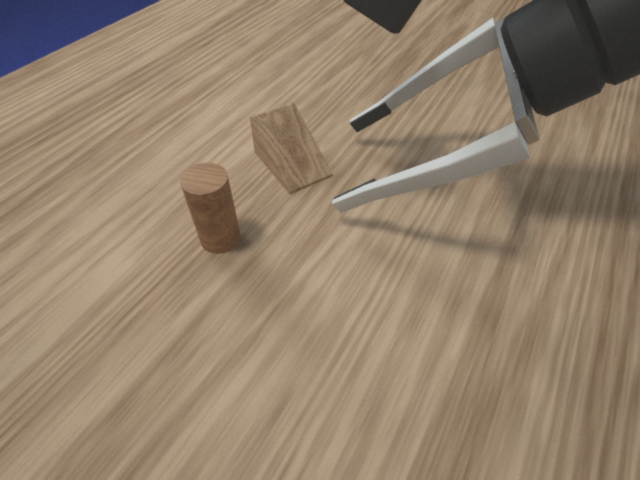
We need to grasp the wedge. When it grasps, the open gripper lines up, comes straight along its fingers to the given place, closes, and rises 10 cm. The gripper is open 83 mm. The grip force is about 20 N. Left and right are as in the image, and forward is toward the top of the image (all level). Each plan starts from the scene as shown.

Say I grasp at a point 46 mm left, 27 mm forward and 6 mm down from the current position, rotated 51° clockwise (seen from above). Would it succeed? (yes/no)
yes

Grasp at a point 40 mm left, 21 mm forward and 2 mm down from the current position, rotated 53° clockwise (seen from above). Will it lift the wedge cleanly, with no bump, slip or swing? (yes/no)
yes

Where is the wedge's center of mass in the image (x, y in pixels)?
(286, 146)

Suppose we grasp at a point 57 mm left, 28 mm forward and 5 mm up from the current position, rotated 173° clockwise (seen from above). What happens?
It slips out of the fingers as they lift.

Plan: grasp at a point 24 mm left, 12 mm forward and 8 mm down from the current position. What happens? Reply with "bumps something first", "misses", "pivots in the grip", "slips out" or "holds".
slips out

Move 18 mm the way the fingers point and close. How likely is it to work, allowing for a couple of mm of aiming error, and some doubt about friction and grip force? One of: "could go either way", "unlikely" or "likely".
unlikely

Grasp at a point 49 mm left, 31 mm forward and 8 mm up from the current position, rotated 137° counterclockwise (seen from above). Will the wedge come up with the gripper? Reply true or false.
true

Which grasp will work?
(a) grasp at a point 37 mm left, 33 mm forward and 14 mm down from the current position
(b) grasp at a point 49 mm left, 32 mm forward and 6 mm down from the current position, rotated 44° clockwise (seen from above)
(b)

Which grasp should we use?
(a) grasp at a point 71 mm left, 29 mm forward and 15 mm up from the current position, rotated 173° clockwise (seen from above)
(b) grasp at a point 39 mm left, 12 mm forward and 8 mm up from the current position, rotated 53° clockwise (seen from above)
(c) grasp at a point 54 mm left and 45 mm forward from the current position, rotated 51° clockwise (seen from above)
(c)

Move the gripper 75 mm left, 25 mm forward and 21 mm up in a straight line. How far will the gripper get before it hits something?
All the way
